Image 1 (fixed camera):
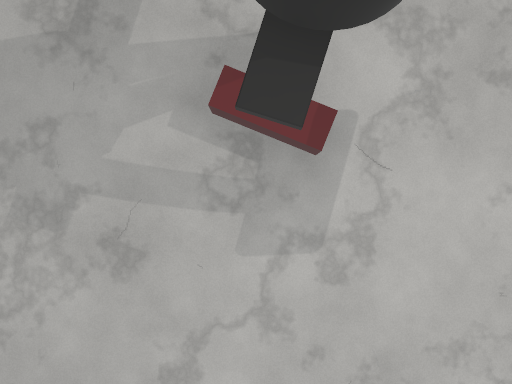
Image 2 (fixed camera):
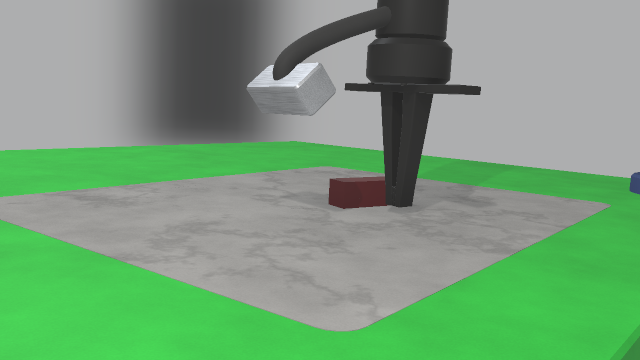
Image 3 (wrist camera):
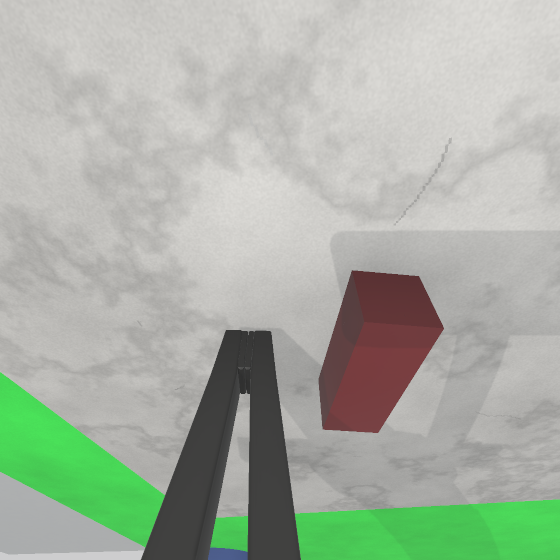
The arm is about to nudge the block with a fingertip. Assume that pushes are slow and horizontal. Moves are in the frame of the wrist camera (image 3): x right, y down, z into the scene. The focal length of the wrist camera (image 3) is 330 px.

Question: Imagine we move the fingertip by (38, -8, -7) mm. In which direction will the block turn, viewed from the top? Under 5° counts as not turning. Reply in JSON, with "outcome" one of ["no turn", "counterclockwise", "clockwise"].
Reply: {"outcome": "clockwise"}
